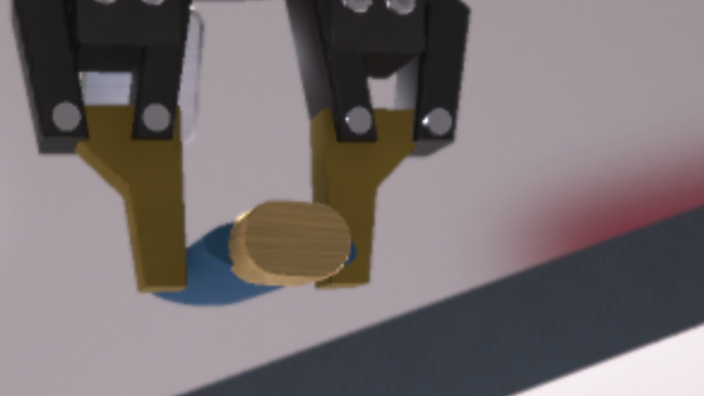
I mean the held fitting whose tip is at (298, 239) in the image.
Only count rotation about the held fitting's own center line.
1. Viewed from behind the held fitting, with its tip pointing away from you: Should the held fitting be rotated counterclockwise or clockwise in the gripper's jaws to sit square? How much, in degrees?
clockwise, 5 degrees
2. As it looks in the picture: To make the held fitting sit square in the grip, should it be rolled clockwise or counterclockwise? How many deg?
counterclockwise, 5 degrees
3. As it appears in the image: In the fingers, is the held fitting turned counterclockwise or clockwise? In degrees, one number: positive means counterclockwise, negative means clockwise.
-5
